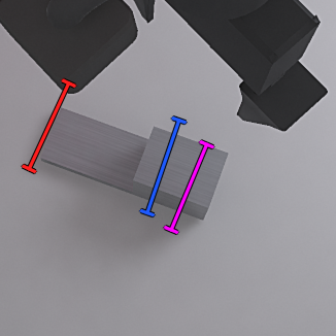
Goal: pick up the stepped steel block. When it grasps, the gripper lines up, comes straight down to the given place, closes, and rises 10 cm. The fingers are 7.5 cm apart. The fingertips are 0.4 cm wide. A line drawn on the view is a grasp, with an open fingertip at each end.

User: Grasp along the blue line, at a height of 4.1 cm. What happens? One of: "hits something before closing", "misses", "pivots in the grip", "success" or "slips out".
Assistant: success
